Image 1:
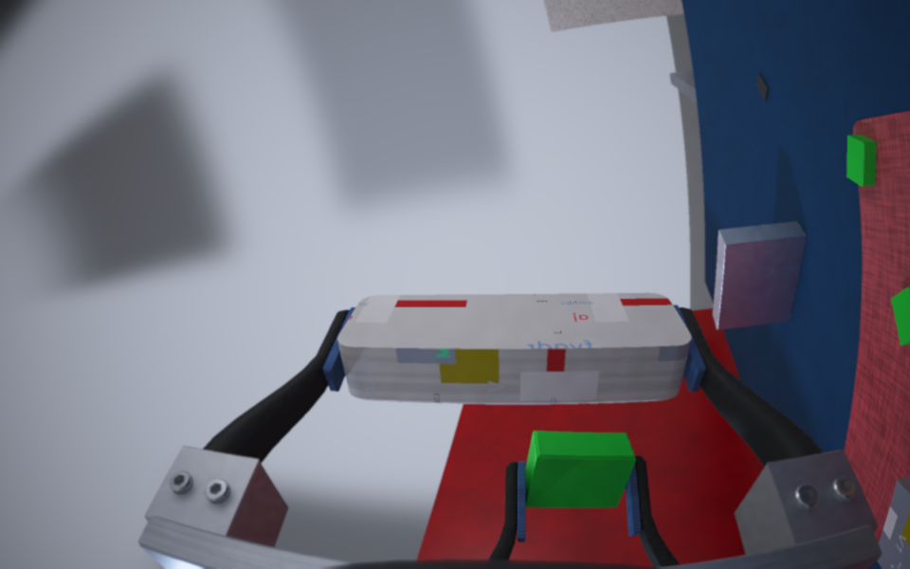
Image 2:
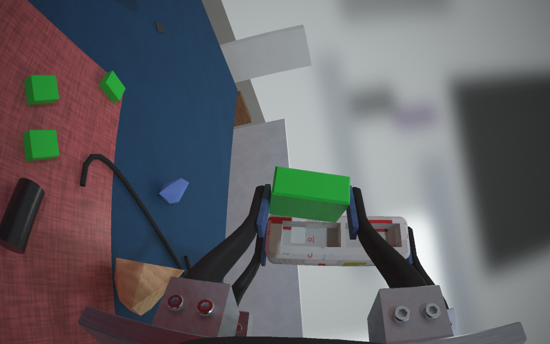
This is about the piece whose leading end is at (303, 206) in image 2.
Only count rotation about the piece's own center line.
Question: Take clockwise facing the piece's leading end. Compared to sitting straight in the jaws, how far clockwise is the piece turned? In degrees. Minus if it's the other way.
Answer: -3
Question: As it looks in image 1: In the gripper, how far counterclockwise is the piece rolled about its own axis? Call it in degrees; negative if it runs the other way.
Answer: 3
